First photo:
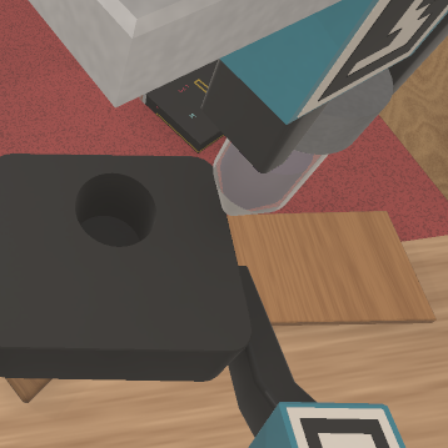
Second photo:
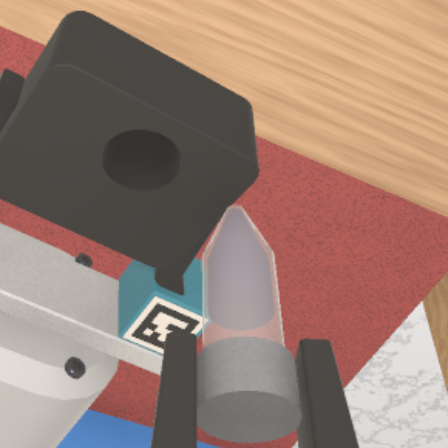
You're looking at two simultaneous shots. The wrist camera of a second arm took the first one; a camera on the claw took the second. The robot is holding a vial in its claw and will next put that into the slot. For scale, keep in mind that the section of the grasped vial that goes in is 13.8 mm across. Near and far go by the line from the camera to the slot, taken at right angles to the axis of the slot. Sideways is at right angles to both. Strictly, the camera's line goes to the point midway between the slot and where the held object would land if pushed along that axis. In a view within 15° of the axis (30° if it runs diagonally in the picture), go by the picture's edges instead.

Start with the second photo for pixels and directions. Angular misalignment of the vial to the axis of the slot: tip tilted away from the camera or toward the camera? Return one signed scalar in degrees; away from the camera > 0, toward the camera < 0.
-3
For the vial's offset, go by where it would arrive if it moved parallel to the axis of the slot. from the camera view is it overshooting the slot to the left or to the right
to the right
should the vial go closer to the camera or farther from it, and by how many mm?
closer to the camera, 12.0 mm
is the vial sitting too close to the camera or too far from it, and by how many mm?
too far from the camera, 12.0 mm
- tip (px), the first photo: (230, 207)
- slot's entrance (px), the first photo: (115, 208)
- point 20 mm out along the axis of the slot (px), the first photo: (128, 152)
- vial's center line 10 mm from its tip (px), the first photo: (247, 183)
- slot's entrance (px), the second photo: (141, 161)
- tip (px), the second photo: (234, 210)
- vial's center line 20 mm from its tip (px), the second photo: (240, 293)
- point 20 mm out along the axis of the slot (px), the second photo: (133, 237)
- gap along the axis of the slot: 0.9 mm
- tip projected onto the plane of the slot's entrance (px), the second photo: (234, 207)
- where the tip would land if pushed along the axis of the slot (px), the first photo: (229, 209)
